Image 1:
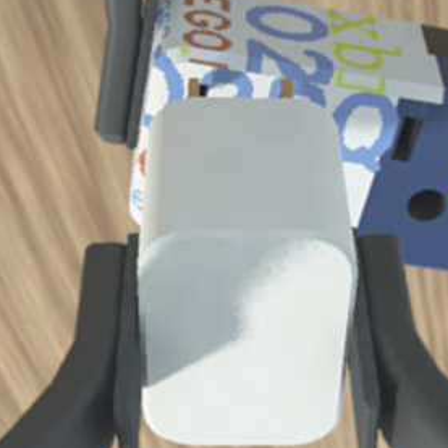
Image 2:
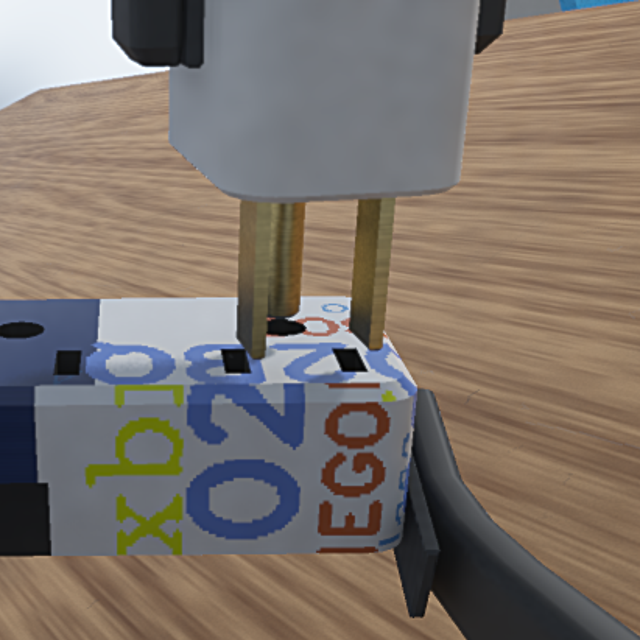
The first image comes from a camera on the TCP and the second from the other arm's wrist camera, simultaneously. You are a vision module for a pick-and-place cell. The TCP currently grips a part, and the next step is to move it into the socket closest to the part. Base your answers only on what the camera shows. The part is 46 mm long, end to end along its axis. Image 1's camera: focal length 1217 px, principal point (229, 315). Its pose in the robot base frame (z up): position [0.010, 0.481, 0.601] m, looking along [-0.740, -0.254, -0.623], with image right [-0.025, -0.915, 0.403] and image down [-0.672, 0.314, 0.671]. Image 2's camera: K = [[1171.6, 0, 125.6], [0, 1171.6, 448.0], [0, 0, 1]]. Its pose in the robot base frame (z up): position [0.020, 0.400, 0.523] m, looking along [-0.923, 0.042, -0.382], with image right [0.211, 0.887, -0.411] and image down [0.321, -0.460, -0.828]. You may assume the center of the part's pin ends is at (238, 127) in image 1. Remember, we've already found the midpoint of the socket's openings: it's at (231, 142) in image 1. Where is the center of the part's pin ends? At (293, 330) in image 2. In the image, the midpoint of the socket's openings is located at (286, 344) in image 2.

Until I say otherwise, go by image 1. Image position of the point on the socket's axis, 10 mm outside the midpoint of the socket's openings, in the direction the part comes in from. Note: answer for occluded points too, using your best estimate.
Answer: (232, 182)
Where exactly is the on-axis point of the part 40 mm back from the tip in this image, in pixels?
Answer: (244, 317)
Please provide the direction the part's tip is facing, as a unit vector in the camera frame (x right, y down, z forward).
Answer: [-0.01, -0.67, 0.74]
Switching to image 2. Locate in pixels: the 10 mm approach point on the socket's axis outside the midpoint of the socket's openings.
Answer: (291, 260)
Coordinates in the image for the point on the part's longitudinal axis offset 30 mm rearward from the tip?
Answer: (308, 45)
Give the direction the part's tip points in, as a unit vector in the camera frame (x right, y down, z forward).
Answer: [0.01, 0.90, 0.43]
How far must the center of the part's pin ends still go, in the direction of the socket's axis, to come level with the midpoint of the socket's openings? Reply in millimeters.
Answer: 3 mm
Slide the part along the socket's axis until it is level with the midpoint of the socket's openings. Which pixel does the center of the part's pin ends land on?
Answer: (292, 359)
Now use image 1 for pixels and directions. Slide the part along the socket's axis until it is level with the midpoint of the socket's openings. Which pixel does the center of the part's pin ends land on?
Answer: (238, 114)
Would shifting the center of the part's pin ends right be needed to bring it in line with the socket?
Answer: No
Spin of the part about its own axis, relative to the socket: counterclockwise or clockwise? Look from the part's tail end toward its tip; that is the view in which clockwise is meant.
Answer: Counterclockwise
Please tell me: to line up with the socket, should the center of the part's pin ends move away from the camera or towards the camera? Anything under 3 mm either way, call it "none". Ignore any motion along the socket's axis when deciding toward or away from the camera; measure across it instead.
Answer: Away
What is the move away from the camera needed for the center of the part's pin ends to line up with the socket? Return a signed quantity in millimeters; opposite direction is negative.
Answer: +5
